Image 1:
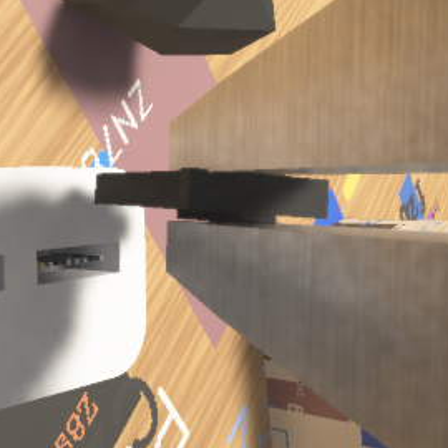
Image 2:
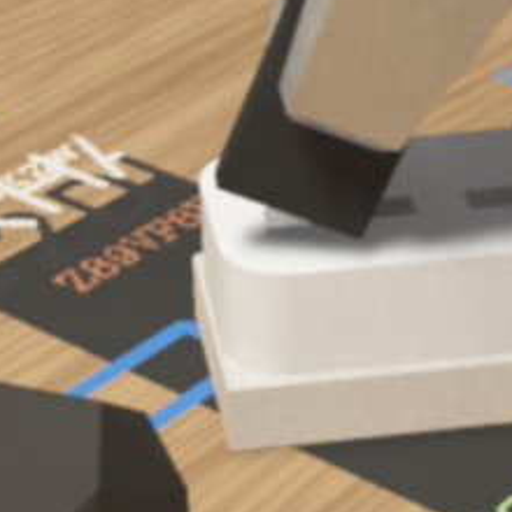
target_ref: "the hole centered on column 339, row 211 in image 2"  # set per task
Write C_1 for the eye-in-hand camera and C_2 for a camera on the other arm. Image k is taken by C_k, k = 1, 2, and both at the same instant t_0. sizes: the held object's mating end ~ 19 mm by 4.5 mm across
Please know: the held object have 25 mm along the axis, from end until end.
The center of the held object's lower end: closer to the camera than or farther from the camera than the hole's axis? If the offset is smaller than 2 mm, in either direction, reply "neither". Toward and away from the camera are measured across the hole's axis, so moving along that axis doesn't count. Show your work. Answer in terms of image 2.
Image 2: leading end at [287, 207], hole at [339, 211]
Image 1: leading end at [150, 192], hole at [80, 262]
Let g be the gap along the axis, d the offset away from image 2's camera, and s the offset to the right in image 2
s ≈ -6.5 mm
In image 2 it looks 0.4 mm out along the axis: 0.88 g + 0.47 d + 0.01 s = 0.4
In image 1 it looks -11.2 mm across the axis (down is positive): 1.0 d - 0.05 s = -11.2
Solving: g = 6.7 mm, d = -11.5 mm
=> Closer
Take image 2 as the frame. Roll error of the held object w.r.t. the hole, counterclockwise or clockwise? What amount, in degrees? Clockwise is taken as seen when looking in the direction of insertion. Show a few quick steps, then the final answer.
Across its leading end, its midline runs from [213, 181] to [359, 232]
Matched to the hole, that would run from [214, 185] to [358, 229]
So it's rolled about 5° clockwise
=> Clockwise, 5°
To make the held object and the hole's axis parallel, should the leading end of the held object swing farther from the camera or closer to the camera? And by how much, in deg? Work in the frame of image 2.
Farther, 4°
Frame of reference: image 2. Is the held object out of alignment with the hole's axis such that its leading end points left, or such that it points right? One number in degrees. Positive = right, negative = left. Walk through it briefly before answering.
Leading end at [287, 207]
10 mm back along its center line: [320, 134]
If it were straight, that would be at [286, 130]
The difference has a component of 34.0 px right
At about 8.56 px/mm, that's 34.0 / 8.56 = 4.0 mm
Its rear end leans asin(4.0 / 10) = 24° that way, so its leading end points left
=> -24
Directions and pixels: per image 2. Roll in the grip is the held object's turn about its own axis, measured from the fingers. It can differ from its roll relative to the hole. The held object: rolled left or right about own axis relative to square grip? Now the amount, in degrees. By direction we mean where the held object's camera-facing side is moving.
Left, 3°
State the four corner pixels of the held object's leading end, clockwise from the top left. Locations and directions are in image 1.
[95, 173], [205, 182], [203, 211], [93, 203]
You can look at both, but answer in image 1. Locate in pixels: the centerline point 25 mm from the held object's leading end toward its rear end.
[259, 194]
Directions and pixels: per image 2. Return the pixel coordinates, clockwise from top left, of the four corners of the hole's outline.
[261, 209], [410, 195], [419, 213], [267, 227]
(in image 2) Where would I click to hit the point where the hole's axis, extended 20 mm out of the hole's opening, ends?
[341, 61]
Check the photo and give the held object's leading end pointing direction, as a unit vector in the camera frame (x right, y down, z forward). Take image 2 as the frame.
[-0.39, 0.75, 0.54]
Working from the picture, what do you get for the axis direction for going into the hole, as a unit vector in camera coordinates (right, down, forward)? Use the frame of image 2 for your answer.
[0.01, 0.77, 0.64]
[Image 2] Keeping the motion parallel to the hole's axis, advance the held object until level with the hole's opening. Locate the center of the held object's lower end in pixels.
[287, 257]
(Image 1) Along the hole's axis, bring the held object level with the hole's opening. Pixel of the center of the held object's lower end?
[113, 192]
